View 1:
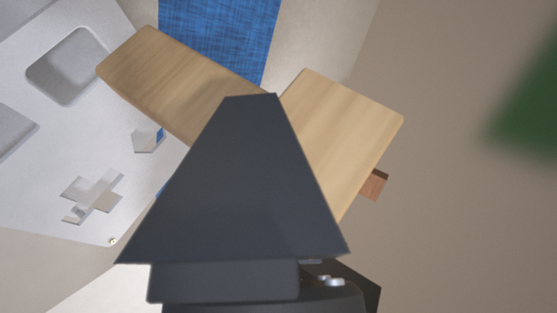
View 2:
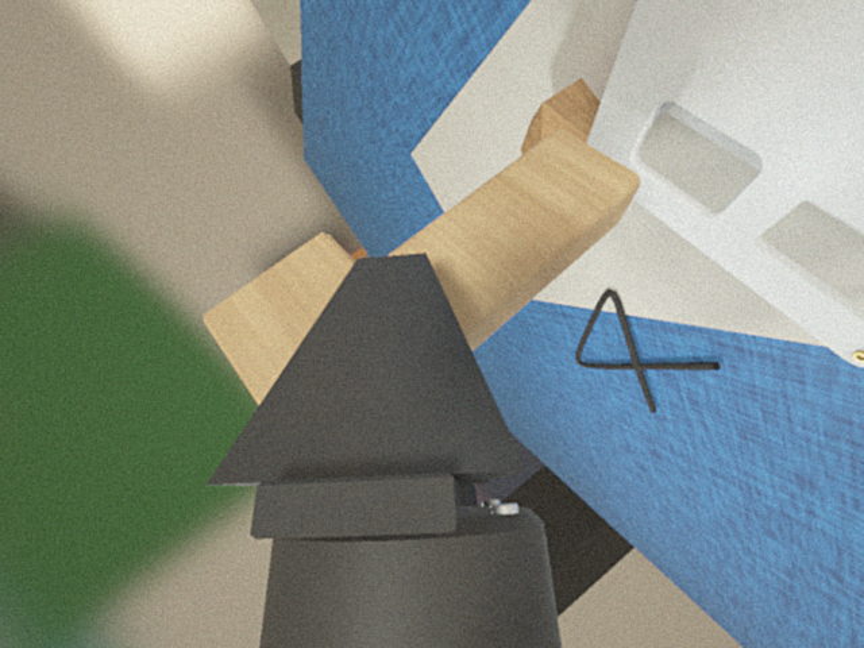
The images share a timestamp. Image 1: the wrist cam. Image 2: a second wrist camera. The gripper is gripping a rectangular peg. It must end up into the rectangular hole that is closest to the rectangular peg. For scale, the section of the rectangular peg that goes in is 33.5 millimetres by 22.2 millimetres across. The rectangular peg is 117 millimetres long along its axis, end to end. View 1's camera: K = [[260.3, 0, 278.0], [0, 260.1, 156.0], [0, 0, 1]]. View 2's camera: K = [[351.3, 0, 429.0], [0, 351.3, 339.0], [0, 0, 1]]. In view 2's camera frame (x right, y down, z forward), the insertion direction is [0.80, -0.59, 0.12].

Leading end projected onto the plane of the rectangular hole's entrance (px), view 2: (646, 135)
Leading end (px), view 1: (136, 62)

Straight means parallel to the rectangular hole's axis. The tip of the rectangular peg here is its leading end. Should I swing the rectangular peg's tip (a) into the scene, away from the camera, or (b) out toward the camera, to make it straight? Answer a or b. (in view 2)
b
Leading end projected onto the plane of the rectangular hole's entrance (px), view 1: (100, 45)
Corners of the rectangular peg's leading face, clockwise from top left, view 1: (91, 69), (149, 21), (171, 57), (124, 100)
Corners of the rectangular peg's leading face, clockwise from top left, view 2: (554, 125), (645, 177), (614, 230), (540, 180)
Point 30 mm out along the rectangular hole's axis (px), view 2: (619, 212)

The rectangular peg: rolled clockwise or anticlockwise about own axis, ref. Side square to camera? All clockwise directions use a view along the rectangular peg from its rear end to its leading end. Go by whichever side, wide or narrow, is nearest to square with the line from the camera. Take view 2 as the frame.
Anticlockwise

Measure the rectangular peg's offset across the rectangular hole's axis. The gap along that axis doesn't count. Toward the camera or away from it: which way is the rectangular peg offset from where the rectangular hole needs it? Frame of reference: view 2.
Away

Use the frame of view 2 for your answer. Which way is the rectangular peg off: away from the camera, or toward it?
away
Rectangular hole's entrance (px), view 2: (687, 161)
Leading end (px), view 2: (585, 179)

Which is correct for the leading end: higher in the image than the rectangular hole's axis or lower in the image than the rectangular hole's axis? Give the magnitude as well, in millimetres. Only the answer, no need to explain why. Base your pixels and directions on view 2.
15 mm higher

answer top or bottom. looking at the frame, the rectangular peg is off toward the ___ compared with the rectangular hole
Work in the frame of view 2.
top

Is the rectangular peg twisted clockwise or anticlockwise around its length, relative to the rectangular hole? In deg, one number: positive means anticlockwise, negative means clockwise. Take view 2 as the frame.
2
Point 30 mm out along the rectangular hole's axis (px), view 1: (114, 88)
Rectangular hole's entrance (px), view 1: (76, 68)

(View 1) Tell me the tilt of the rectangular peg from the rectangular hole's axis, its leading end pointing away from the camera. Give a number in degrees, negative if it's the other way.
-2

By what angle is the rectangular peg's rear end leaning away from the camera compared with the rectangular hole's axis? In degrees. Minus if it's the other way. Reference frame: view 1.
2

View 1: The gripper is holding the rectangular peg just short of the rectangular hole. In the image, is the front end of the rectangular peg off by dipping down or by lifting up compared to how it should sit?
up

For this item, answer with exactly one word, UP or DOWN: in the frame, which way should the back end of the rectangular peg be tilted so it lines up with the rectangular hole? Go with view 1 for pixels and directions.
UP
